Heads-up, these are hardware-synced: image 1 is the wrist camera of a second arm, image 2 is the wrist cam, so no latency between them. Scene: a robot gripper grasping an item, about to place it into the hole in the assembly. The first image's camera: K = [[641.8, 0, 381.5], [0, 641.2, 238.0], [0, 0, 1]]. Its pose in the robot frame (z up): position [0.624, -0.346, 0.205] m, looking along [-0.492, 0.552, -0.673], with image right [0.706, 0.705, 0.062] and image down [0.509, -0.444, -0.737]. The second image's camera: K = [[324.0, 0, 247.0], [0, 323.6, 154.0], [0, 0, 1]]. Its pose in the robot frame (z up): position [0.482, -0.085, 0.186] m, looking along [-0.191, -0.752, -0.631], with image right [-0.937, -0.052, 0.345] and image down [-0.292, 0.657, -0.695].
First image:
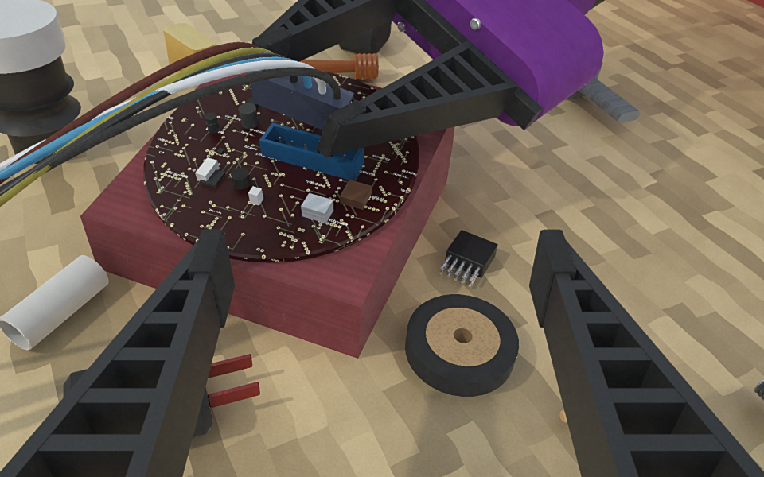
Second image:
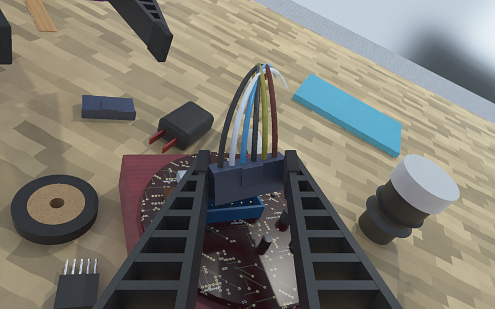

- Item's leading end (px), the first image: [301, 112]
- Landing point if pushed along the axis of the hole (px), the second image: [241, 207]
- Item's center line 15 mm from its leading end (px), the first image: [301, 90]
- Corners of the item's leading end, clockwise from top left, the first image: [262, 88], [349, 121], [340, 137], [253, 103]
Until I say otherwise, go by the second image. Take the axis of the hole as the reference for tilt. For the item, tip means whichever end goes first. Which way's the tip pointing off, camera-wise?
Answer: Toward the camera.
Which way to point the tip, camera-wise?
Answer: Away from the camera.
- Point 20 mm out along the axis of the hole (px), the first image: [307, 105]
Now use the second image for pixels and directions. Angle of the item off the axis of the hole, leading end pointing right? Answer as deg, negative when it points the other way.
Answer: 15.6
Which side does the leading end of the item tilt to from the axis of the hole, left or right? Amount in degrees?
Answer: Right, 15.6°
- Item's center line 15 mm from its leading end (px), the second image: [247, 169]
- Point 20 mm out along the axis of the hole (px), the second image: [237, 174]
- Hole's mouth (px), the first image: [311, 143]
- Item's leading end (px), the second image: [246, 193]
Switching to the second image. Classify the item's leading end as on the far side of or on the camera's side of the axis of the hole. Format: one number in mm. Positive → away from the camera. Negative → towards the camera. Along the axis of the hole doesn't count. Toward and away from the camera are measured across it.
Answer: -0.7
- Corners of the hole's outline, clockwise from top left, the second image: [191, 199], [255, 194], [261, 204], [196, 211]
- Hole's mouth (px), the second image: [227, 201]
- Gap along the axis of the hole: 10.7 mm
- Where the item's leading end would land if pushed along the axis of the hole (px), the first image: [303, 132]
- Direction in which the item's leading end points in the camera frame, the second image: [-0.04, 0.89, 0.46]
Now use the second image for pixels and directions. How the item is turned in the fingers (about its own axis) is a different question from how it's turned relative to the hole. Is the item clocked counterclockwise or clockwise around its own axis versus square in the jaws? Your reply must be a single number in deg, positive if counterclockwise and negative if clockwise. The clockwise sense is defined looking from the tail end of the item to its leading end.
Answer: 25.3
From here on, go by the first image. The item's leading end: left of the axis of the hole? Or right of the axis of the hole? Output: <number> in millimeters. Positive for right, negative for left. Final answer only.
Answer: -2.7
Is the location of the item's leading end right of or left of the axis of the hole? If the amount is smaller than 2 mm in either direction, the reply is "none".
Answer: Left
